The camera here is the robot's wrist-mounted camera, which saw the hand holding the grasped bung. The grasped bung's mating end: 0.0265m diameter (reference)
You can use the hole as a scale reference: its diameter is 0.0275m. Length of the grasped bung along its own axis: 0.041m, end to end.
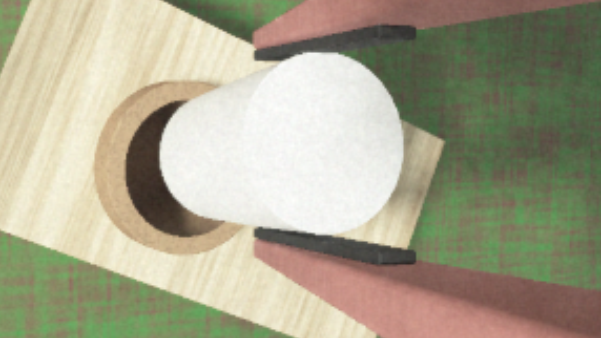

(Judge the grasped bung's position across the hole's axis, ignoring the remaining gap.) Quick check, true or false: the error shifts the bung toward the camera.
False
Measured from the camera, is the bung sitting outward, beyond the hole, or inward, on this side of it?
Outward
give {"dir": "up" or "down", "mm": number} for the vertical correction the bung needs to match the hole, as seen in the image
{"dir": "down", "mm": 3}
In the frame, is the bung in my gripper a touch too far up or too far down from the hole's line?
up
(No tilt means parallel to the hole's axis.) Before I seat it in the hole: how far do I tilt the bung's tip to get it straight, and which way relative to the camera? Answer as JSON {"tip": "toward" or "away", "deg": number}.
{"tip": "toward", "deg": 3}
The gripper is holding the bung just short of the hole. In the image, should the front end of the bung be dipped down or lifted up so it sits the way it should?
up
